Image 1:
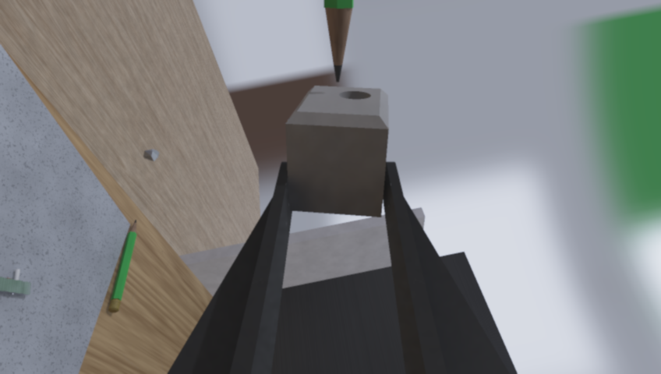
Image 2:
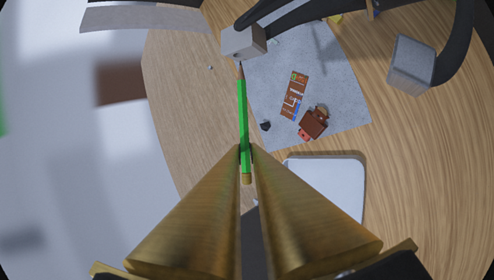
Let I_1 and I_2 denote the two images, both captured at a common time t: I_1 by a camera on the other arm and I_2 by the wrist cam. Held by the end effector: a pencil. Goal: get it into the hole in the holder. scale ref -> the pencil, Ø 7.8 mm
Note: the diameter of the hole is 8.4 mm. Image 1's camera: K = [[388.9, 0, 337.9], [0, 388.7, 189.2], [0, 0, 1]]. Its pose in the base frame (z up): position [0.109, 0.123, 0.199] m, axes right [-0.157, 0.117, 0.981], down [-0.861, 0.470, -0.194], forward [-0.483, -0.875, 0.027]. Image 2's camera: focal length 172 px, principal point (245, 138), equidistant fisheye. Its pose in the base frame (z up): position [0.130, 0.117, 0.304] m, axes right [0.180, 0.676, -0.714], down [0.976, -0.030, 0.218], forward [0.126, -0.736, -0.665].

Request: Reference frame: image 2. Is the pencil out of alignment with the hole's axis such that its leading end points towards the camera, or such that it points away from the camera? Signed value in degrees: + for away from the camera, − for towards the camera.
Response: 0
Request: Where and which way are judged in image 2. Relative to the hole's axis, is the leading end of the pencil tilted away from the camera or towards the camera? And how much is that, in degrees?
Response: 0°
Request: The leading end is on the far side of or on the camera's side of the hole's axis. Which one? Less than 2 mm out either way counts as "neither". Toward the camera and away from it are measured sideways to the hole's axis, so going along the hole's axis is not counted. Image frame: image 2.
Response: far side
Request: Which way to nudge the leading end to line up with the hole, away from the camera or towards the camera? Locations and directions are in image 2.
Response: towards
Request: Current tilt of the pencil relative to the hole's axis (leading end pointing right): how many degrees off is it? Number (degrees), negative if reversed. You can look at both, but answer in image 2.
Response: 0
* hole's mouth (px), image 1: (354, 95)
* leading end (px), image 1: (337, 81)
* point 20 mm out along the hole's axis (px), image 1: (358, 11)
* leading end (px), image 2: (240, 60)
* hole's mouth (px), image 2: (238, 55)
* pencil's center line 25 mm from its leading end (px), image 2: (241, 89)
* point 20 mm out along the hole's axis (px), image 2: (239, 78)
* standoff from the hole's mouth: 2.9 mm
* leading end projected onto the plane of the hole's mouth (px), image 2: (240, 57)
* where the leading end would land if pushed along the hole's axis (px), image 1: (337, 92)
